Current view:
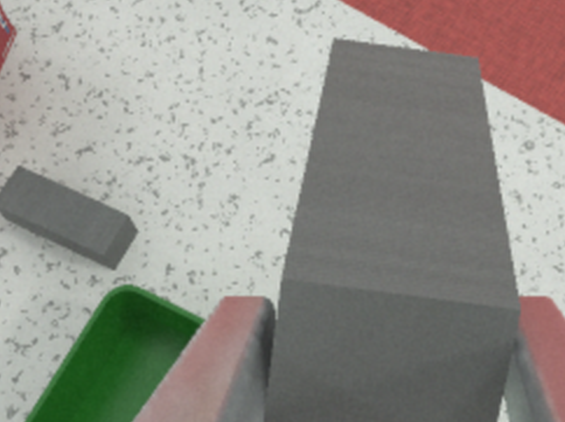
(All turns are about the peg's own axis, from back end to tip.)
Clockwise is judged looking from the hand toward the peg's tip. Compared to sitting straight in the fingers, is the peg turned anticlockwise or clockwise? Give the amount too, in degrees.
8 deg clockwise
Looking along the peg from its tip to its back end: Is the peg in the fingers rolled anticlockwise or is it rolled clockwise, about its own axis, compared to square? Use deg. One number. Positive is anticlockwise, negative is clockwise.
+8
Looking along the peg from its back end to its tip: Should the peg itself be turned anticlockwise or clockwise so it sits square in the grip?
anticlockwise
